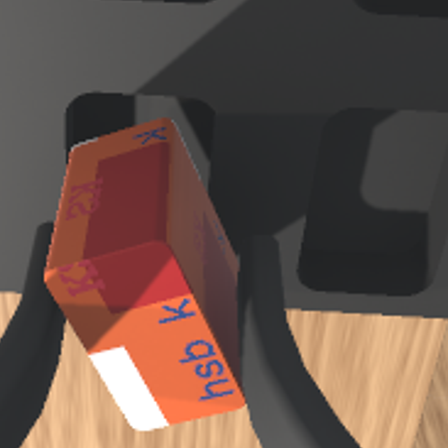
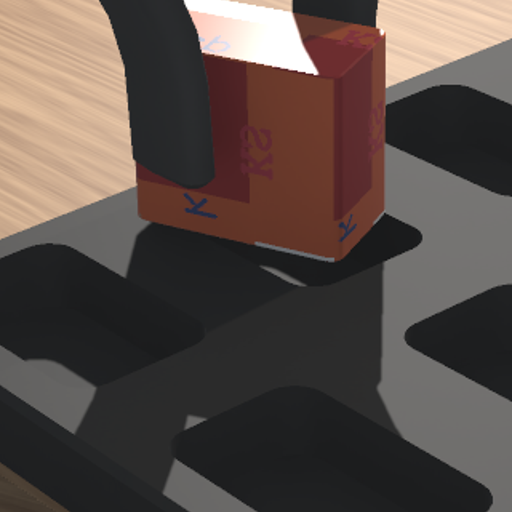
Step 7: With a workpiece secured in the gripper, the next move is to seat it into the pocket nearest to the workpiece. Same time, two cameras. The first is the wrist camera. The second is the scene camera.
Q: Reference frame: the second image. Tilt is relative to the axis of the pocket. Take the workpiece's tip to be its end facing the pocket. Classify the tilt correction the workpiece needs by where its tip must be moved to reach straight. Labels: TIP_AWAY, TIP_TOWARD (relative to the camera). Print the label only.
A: TIP_TOWARD
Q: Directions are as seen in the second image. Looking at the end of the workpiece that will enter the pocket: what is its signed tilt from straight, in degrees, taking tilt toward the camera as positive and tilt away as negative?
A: -1.7°
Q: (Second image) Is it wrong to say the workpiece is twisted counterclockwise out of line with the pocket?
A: No
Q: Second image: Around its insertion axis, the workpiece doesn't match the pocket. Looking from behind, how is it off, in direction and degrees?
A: Counter-clockwise by 24.0°
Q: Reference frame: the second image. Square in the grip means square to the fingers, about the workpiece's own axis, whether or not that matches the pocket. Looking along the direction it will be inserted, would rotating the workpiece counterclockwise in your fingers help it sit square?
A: No
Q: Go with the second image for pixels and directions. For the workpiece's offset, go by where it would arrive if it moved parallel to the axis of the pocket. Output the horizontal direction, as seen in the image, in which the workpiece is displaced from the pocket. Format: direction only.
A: left
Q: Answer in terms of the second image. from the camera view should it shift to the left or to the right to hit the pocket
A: to the right
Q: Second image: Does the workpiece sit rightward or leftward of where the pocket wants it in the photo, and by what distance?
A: Leftward, 4.1 mm
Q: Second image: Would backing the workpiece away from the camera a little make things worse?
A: No
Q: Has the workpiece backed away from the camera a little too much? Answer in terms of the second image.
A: No
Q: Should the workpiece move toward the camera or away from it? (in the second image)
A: away
